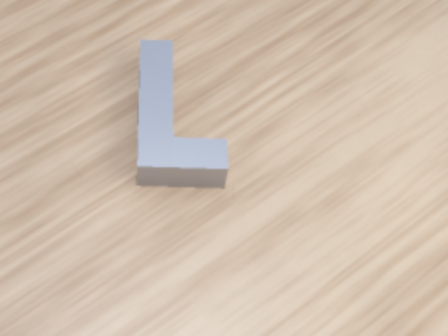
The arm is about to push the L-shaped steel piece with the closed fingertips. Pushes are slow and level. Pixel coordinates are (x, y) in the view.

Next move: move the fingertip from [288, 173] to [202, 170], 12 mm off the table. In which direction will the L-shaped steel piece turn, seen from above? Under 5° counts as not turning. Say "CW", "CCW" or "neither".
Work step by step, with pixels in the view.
In the view, it goes mostly left.
The center of mass is at [165, 123].
The push's line passes below the center of mass.
Pushing left, below the center of mass, turns it clockwise.
Answer: CW
